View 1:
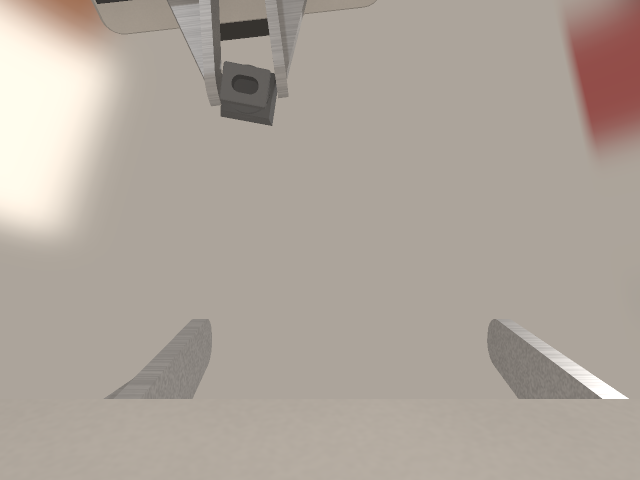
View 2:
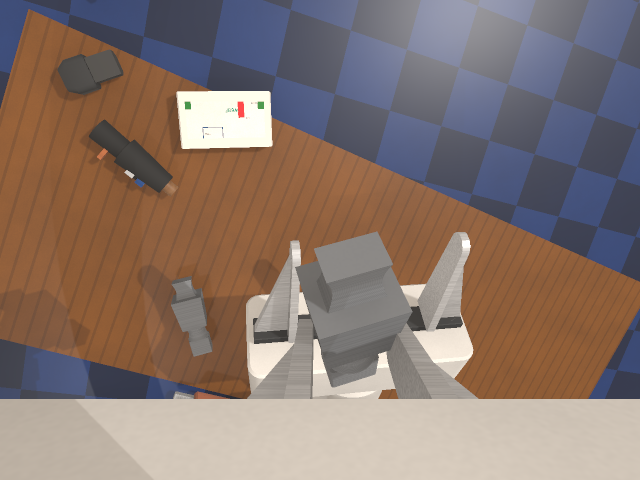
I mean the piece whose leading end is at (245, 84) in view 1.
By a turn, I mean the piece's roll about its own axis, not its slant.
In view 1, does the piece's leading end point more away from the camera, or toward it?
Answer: toward

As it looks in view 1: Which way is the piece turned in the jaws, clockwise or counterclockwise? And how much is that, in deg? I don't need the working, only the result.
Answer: clockwise, 17°

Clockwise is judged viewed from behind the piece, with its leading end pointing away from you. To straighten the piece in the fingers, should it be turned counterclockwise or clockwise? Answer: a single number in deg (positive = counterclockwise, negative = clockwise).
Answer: -17

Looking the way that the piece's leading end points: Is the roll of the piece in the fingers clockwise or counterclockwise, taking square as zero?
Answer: counterclockwise

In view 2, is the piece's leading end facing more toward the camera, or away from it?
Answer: away
